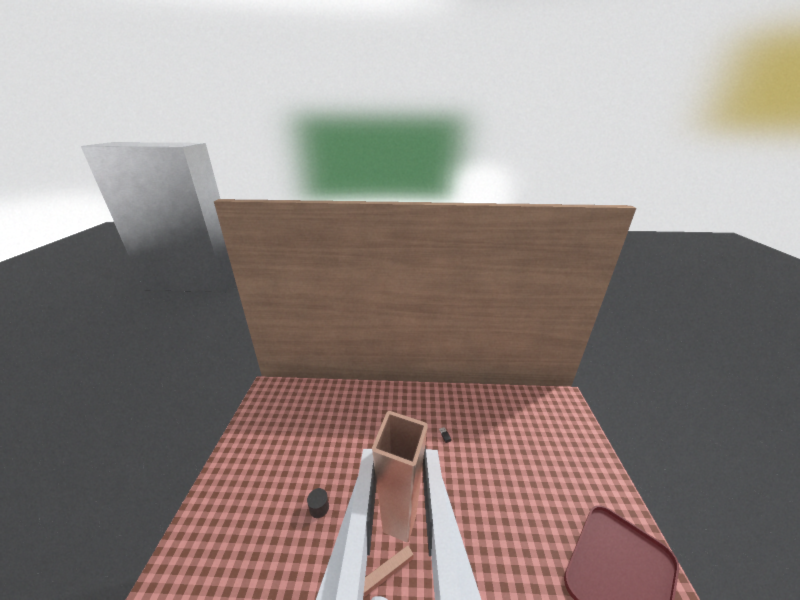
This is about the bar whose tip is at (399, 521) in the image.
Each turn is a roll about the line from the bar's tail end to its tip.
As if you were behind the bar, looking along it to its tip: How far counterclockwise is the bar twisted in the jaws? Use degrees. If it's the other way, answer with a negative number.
-19

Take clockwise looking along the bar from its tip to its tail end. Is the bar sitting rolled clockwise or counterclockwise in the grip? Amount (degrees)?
Counterclockwise, 19°

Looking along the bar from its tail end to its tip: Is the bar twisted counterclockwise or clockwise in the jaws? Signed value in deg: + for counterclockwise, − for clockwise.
-19
